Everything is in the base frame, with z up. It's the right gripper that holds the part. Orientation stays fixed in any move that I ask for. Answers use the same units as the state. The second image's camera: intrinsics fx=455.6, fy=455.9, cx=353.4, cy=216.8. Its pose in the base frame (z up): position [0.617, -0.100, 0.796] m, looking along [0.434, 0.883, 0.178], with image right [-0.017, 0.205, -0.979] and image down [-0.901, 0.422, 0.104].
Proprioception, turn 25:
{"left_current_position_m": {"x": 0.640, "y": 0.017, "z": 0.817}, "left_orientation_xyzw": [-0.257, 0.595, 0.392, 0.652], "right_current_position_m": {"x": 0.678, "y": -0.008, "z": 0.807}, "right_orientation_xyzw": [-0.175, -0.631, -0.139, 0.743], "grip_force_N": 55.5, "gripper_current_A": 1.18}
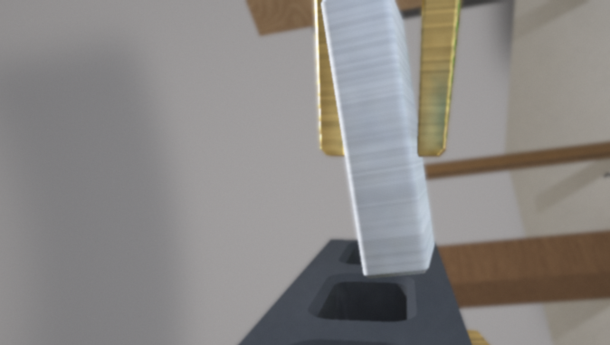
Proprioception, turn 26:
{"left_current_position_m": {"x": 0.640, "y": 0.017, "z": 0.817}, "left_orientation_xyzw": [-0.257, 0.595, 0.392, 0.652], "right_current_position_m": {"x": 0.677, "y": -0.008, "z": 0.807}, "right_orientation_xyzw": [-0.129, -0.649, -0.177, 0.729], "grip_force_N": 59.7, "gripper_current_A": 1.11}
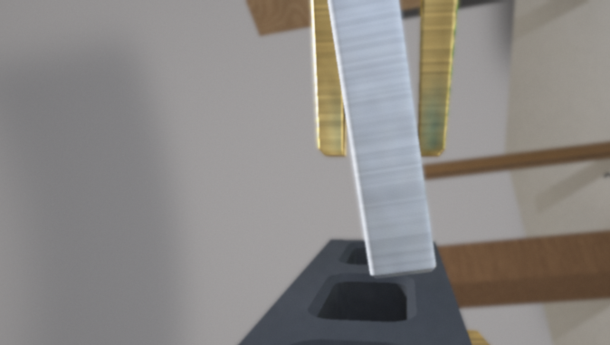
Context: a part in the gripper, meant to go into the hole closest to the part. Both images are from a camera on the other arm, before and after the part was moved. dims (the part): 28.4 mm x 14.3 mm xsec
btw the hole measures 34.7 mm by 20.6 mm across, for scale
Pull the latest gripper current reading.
1.11 A
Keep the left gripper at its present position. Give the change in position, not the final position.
{"x": 0.000, "y": 0.000, "z": 0.000}
